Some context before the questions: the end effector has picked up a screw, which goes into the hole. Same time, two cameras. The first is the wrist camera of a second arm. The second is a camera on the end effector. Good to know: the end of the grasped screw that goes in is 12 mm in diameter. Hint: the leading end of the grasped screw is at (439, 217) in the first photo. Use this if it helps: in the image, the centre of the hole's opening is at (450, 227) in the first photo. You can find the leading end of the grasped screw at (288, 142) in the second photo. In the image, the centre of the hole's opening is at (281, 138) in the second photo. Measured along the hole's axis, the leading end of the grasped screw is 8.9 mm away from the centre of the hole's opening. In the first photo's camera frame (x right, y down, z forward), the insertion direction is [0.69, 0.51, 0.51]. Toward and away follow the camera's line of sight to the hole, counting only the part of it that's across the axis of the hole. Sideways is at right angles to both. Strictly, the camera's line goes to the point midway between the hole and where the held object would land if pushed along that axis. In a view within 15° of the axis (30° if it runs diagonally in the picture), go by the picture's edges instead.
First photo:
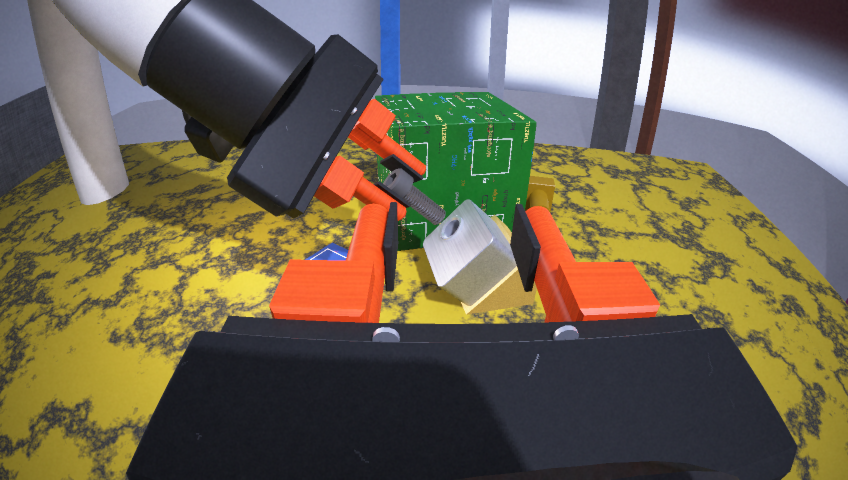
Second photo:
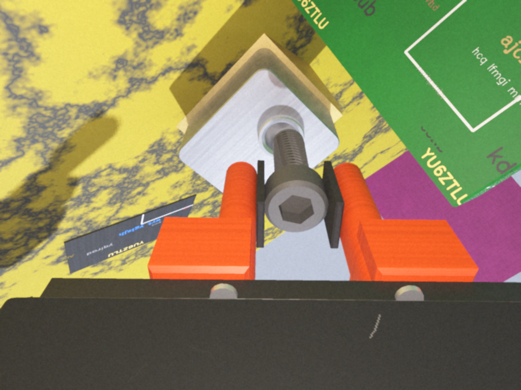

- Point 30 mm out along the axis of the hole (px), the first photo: (418, 201)
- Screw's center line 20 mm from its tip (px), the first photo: (417, 200)
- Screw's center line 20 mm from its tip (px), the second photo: (291, 169)
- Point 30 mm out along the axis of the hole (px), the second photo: (284, 179)
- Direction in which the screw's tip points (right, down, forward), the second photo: [0.00, -0.56, 0.83]
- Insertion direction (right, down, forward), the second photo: [0.00, -0.58, 0.82]
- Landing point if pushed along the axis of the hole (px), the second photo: (287, 132)
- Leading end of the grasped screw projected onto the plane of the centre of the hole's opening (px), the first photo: (448, 224)
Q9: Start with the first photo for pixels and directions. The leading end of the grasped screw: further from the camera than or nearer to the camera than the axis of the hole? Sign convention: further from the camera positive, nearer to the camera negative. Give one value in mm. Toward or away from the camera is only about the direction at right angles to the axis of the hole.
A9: +3.7
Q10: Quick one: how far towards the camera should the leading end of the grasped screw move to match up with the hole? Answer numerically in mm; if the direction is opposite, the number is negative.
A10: +3.7
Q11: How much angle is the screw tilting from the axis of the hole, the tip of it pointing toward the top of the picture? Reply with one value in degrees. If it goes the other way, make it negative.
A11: +1
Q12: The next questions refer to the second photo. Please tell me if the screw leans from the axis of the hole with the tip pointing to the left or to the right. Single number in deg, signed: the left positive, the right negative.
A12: 0
